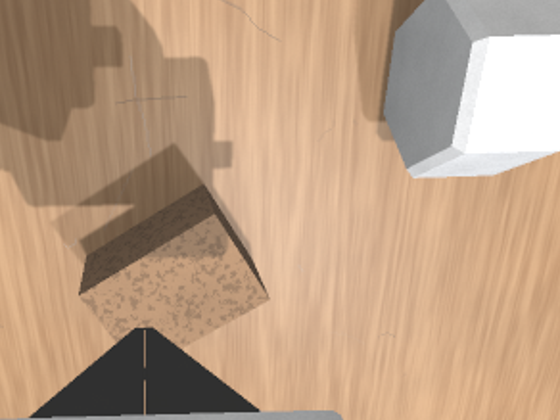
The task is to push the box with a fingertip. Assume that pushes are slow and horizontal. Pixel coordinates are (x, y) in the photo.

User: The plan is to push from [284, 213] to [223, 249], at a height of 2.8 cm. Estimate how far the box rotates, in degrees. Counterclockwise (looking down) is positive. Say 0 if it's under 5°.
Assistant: 0
